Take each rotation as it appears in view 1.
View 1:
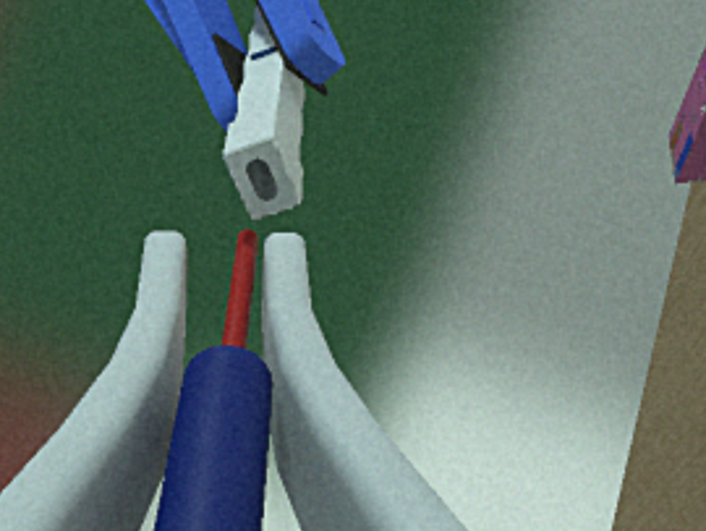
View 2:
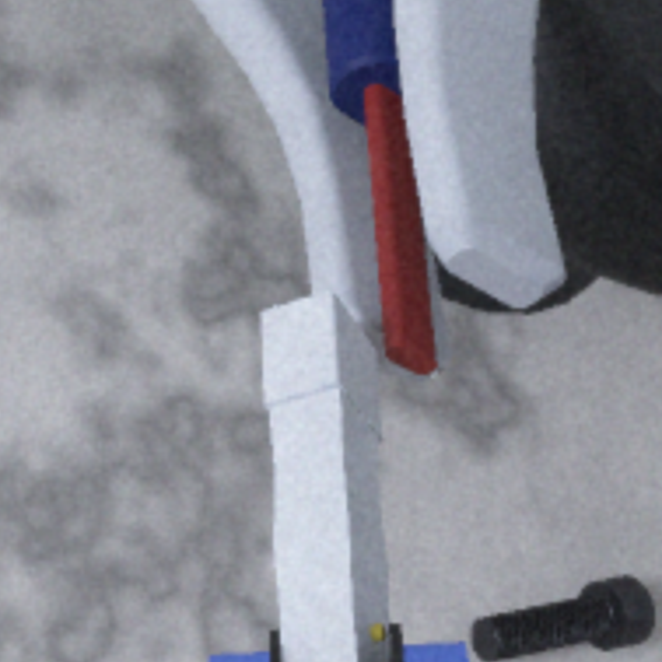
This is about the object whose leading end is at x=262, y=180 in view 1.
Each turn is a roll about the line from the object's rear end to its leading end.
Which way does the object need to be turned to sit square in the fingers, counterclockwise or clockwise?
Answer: counterclockwise

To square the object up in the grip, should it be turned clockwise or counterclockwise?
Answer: counterclockwise
